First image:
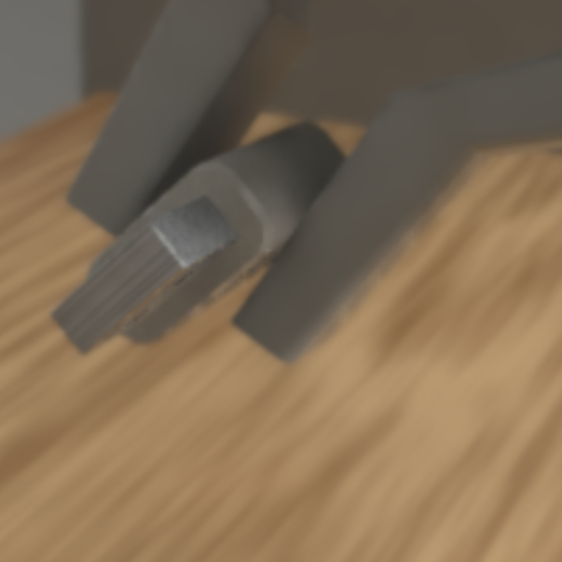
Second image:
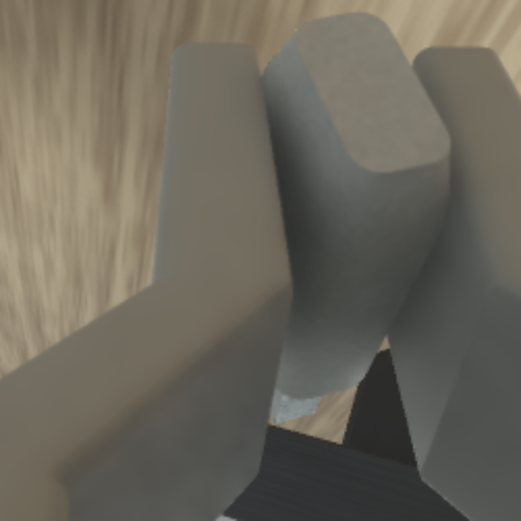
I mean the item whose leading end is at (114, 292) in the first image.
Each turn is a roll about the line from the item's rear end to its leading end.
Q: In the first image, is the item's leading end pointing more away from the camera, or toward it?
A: Toward

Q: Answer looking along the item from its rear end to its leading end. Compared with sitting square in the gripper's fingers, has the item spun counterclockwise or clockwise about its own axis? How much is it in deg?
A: Counterclockwise, 16 degrees

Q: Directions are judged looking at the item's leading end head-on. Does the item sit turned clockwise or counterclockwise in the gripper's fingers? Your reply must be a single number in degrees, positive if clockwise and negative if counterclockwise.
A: 16

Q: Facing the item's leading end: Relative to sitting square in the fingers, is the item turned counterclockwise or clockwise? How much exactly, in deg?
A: Clockwise, 16 degrees
